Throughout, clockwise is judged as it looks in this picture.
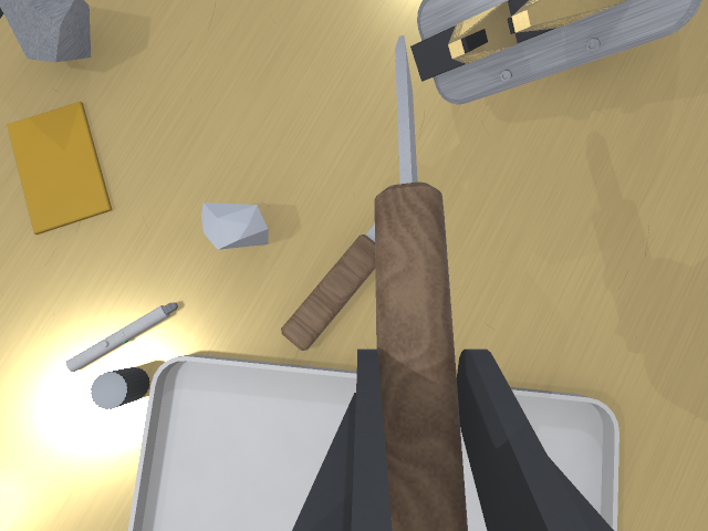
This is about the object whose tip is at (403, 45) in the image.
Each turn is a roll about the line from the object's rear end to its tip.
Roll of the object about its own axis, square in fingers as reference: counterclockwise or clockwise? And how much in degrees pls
13° counterclockwise
